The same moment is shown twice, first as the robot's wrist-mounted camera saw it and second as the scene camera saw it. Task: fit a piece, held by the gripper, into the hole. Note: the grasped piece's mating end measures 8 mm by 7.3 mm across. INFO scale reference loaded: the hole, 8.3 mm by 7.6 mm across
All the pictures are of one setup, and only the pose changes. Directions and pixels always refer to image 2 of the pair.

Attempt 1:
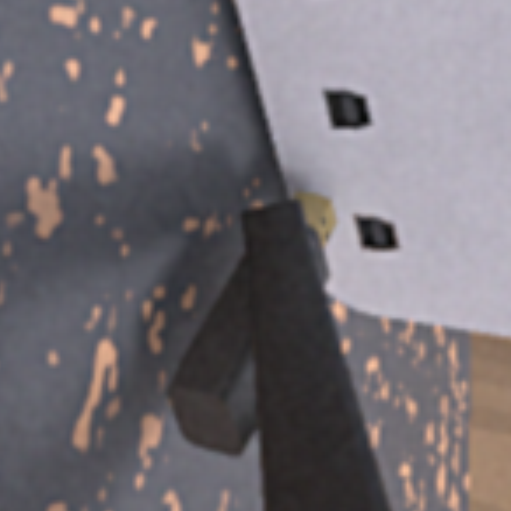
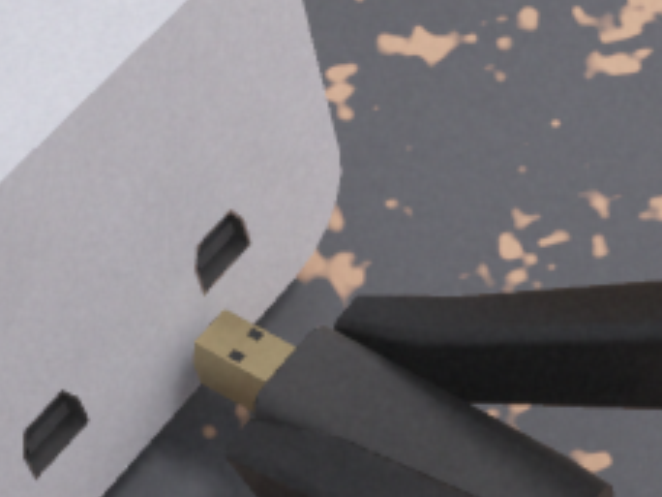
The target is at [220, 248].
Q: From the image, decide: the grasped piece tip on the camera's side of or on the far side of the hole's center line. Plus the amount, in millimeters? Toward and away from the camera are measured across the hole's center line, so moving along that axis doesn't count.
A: far side, 7.0 mm
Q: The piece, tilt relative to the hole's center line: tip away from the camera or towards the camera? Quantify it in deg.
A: towards, 1°
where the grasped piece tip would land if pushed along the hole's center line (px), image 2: [205, 336]
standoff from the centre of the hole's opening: 1.3 mm

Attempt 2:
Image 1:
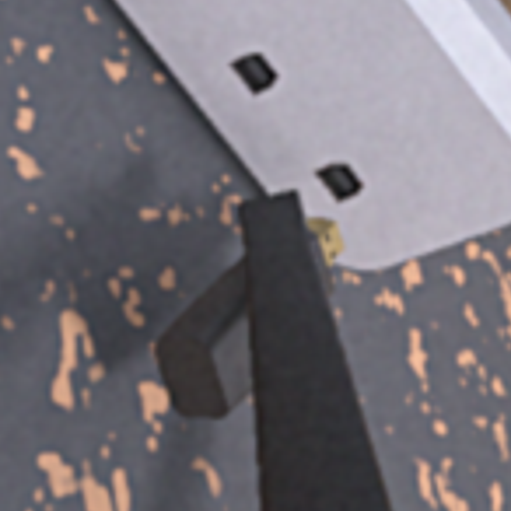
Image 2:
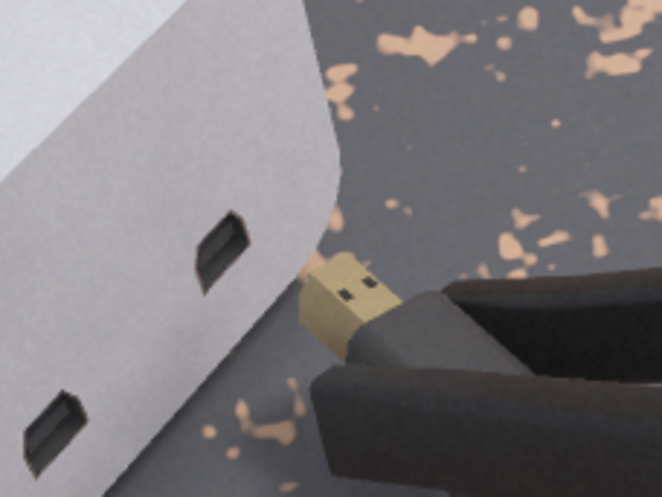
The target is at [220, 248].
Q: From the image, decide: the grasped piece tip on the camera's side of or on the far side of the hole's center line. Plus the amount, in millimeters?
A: far side, 4.1 mm
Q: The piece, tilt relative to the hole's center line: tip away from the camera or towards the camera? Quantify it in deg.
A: away, 7°
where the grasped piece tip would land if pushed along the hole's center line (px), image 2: [244, 242]
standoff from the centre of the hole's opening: 12.1 mm

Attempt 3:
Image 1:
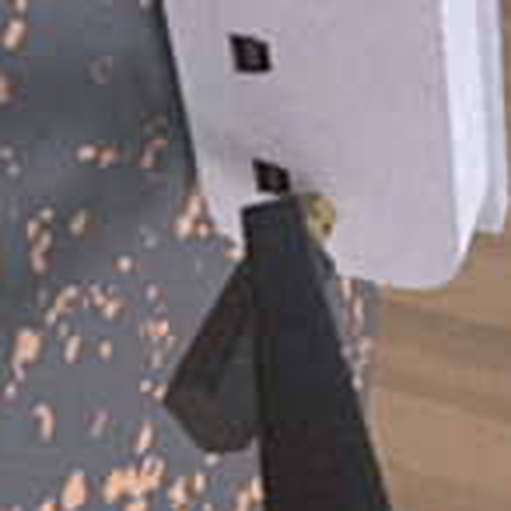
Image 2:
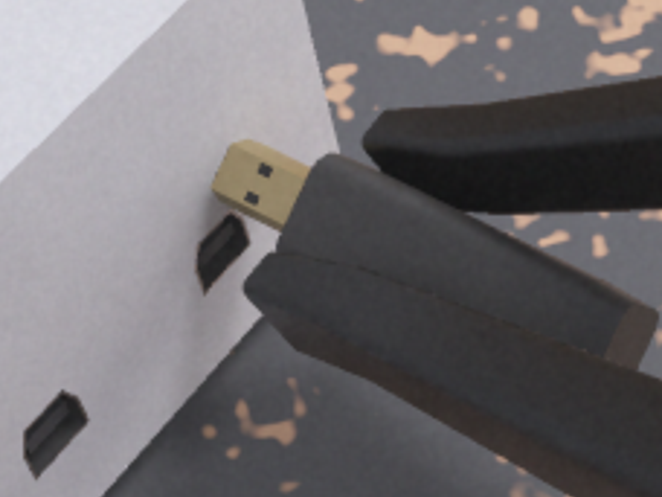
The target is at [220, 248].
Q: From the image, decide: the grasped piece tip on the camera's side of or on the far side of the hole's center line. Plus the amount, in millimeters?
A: camera's side, 5.6 mm
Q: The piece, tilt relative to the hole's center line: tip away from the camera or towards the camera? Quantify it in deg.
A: 0°
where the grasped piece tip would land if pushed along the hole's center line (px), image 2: [234, 169]
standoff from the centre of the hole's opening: 0.2 mm
